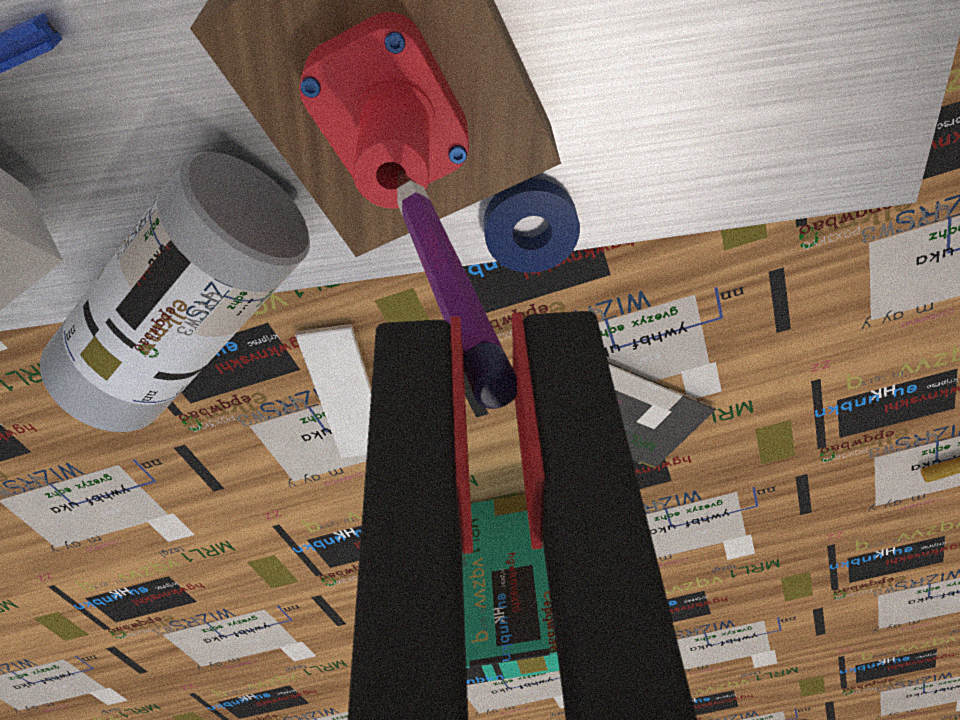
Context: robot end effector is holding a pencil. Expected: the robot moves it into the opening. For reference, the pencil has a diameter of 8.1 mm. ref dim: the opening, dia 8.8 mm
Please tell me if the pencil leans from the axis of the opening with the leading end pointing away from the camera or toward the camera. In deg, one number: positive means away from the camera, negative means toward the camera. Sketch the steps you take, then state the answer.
Leading end at (400, 172)
50 mm back along its center line: (434, 248)
If it were straight, that would be at (395, 276)
The difference has a component of 27.9 px toward the camera
At about 3.59 px/mm, that's 27.9 / 3.59 = 7.8 mm
Its tail end leans asin(7.8 / 50) = 9° that way, so its leading end points away from the camera
Answer: +9
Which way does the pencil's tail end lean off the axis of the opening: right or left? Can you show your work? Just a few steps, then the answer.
Leading end at (400, 172)
50 mm back along its center line: (434, 248)
If it were straight, that would be at (395, 276)
The difference has a component of 37.0 px right
At about 4.36 px/mm, that's 37.0 / 4.36 = 8.5 mm
Its tail end leans asin(8.5 / 50) = 10° that way, so its leading end points left
Answer: Right
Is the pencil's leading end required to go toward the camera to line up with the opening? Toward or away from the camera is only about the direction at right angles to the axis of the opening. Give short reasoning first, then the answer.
Leading end at (400, 172), opening at (391, 175)
Gap along the axis ≈ 1.6 mm
Pushed straight in, it lands at (400, 169)
Its miss has a component of 7.1 px toward the camera
Scale that way ≈ 3.2 px/mm
Offset = 7.1 / 3.2 = 2.2 mm
Answer: No
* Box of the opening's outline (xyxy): [375, 161, 406, 189]
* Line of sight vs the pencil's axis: 22 degrees
